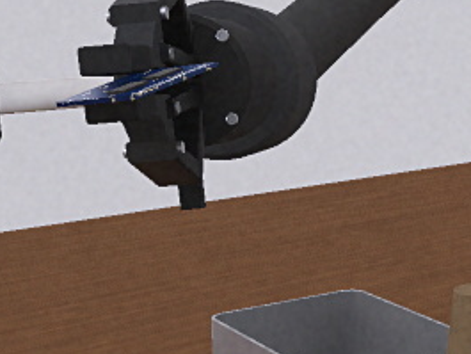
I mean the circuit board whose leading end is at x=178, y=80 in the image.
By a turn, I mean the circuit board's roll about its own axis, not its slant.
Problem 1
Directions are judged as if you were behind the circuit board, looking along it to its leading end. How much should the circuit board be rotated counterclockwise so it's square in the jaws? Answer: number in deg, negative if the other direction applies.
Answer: 15
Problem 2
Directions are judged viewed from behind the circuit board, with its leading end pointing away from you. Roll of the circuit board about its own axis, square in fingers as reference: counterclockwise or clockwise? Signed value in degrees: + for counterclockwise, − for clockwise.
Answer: -15
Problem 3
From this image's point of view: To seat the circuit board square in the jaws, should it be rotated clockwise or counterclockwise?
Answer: clockwise
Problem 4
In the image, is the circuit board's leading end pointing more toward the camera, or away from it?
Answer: toward
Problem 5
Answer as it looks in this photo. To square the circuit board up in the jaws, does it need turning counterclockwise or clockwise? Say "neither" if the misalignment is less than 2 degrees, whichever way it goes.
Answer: clockwise
